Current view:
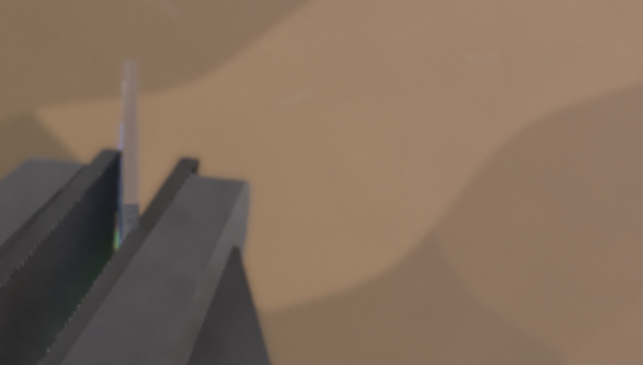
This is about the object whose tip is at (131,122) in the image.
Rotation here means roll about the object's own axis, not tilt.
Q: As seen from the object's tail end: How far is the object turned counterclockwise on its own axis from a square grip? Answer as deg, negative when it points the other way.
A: -16
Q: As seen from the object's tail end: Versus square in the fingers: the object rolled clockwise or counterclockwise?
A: clockwise
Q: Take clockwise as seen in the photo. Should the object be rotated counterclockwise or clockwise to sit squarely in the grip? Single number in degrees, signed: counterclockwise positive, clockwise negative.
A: -16
